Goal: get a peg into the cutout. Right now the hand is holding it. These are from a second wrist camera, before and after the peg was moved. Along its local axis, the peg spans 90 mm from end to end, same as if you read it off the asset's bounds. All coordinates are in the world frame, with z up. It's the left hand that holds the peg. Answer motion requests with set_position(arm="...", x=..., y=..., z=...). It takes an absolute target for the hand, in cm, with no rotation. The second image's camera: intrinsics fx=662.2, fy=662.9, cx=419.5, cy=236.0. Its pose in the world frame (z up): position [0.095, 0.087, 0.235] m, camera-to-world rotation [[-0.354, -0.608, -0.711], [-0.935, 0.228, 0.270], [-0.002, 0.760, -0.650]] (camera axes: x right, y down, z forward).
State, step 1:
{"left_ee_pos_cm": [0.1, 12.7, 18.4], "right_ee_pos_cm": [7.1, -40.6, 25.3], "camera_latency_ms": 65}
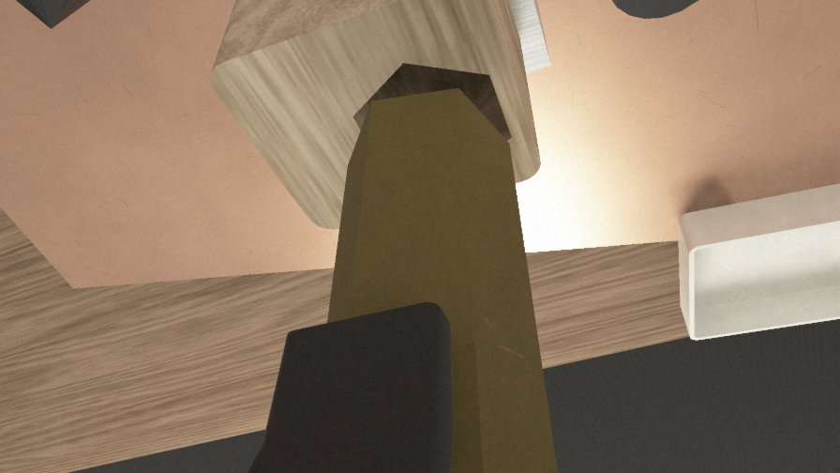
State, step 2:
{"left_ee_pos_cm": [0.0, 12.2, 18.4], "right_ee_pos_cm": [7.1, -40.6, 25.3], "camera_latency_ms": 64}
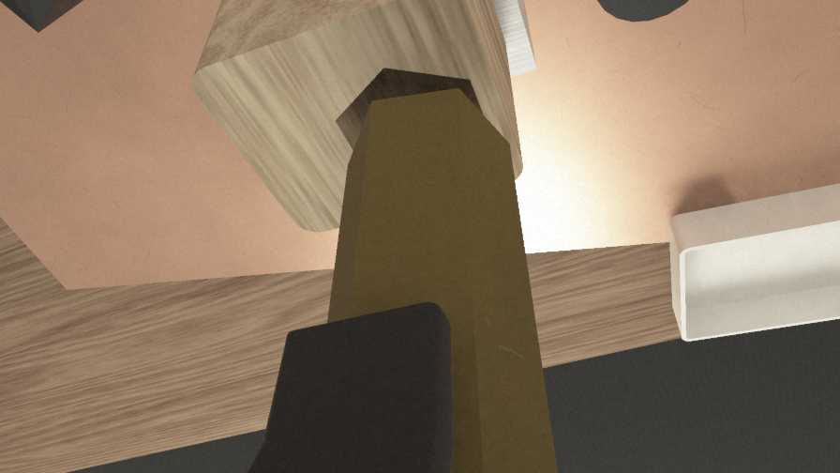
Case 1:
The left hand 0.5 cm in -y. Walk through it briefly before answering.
Now at [0.0, 12.2, 18.4]
Move by [0.0, -0.5, 0.0]
x: 0.0 + 0.0 = 0.0
y: 12.2 - 0.5 = 11.7
z: 18.4 + 0.0 = 18.4
So: set_position(arm="left", x=0.0, y=11.7, z=18.4)

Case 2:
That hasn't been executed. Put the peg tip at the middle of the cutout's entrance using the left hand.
set_position(arm="left", x=0.0, y=12.5, z=17.4)
